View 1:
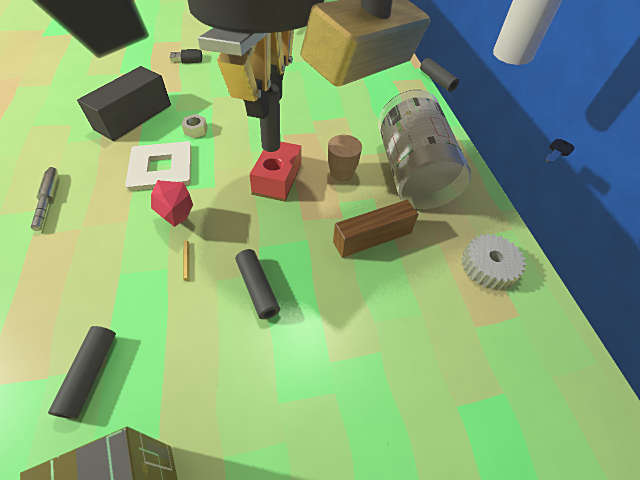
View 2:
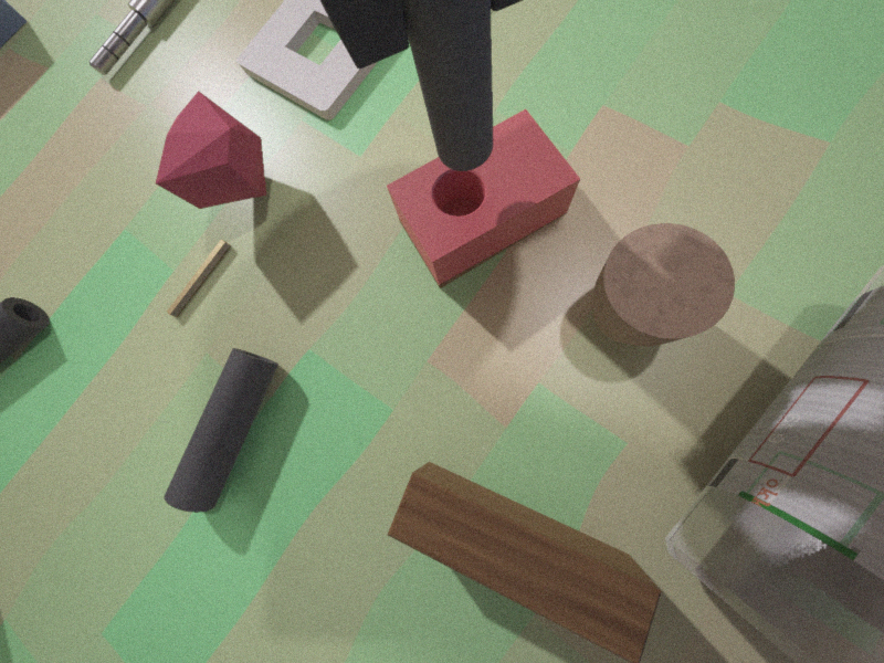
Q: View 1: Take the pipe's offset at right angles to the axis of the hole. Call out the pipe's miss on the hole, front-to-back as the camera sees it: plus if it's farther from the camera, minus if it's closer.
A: +4.3 mm

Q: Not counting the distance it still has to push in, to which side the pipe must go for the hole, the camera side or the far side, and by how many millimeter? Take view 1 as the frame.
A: To the camera side, 4.3 mm.

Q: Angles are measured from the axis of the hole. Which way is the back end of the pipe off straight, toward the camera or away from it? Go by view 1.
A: Toward the camera, by 5°.

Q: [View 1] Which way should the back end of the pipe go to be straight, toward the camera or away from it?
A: Away from the camera, by 5°.

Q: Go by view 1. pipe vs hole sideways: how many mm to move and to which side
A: 0.8 mm, right

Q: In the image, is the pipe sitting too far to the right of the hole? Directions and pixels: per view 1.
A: No

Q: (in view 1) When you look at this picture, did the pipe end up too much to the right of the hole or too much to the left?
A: left
